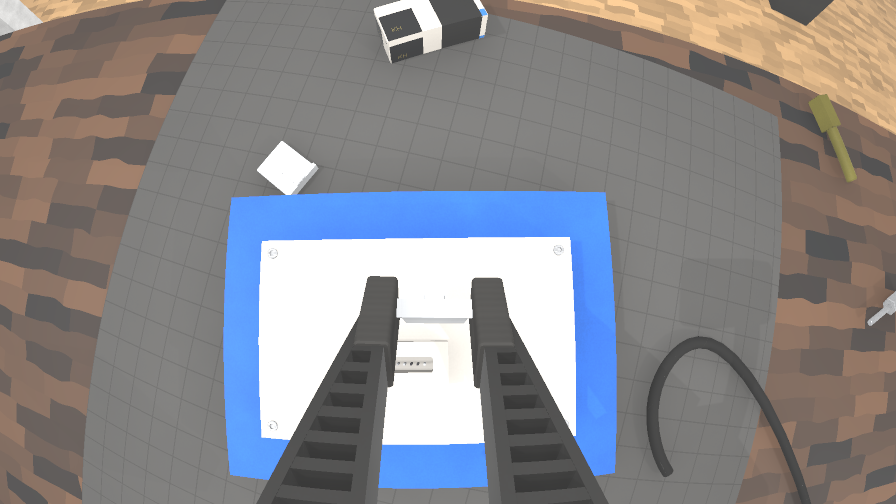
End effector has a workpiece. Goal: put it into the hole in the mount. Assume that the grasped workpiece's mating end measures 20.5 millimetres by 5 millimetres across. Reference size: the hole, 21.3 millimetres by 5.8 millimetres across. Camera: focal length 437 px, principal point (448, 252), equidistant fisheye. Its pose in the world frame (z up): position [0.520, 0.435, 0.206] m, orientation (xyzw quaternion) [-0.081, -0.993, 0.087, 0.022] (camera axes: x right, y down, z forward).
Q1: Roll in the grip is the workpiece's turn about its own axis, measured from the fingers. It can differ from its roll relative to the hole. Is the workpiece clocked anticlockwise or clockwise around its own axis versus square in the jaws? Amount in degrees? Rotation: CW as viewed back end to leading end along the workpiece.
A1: 0°
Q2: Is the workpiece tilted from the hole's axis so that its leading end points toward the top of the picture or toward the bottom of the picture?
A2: Down
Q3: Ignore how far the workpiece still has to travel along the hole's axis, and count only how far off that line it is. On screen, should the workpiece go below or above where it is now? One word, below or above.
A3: below
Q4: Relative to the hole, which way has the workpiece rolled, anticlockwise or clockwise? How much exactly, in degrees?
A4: Clockwise, 1°
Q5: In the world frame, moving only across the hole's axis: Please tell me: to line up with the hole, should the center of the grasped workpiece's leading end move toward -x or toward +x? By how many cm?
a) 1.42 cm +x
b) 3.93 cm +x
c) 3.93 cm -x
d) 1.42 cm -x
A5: a
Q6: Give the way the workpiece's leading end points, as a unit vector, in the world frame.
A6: [0.00, 0.06, -1.00]
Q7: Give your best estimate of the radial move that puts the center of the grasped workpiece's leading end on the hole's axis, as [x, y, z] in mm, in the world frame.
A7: [14.2, 15.6, 0.0]
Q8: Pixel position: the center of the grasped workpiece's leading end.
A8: (435, 316)
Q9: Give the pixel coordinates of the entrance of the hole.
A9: (403, 364)
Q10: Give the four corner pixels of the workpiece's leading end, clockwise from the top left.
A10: (405, 308), (464, 309), (464, 323), (405, 323)
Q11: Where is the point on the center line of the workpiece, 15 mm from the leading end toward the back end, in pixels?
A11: (434, 311)
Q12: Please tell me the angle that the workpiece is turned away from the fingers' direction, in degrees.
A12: 47°
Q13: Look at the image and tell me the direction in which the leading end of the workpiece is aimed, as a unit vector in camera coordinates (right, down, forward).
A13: [-0.02, 0.24, 0.97]
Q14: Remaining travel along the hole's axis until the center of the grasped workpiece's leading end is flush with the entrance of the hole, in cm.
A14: Hard to tell when looking along the axis: roughly 0.60 to 2.30 cm. A side view would help.
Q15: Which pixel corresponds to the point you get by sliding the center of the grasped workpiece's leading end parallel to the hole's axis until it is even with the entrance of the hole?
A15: (435, 317)
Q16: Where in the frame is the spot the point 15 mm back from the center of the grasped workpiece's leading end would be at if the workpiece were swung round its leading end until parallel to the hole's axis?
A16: (435, 314)
